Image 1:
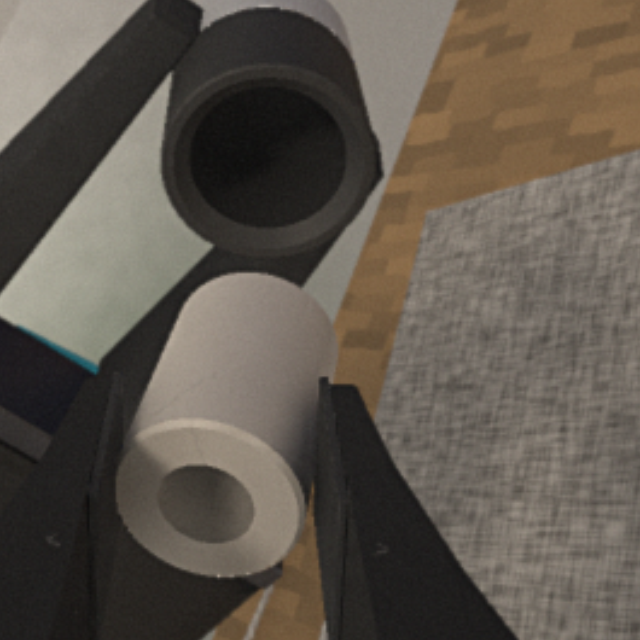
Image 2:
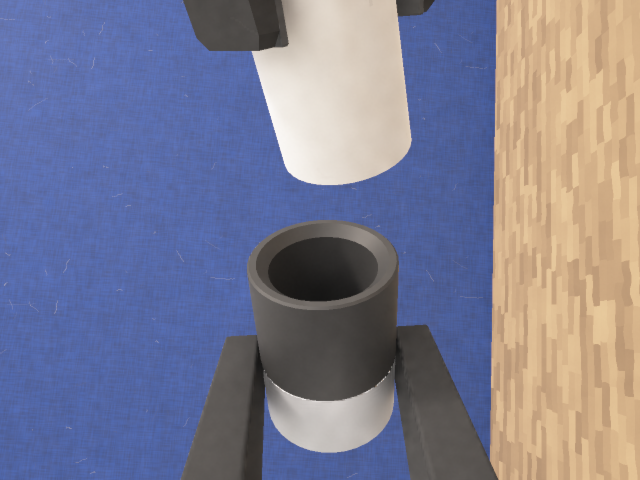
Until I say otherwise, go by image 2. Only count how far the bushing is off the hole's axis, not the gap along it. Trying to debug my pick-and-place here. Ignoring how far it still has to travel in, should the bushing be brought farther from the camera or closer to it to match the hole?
Farther

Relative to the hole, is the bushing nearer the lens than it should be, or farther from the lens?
Nearer

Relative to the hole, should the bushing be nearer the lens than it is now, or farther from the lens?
Farther

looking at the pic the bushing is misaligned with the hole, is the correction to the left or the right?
to the left

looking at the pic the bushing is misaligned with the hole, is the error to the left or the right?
to the right

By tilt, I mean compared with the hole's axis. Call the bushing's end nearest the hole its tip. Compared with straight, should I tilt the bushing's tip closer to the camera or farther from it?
Closer to the camera.

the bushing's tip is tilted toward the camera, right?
no

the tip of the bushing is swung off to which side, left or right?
right

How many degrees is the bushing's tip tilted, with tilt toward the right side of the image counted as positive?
9°
